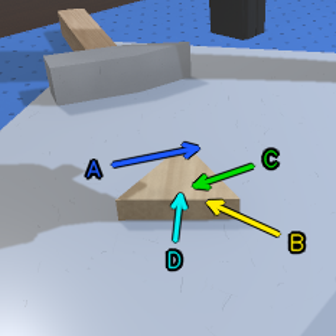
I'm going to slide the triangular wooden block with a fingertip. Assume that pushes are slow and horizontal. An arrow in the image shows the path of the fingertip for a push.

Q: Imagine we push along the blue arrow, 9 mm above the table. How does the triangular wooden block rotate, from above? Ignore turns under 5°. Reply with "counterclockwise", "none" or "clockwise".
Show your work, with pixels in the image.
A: The push goes from (113, 164) to (196, 148).
In the image, it goes mostly right.
The center of mass is at (181, 188).
The push's line passes above the center of mass.
Pushing right, above the center of mass, turns it clockwise.
Answer: clockwise
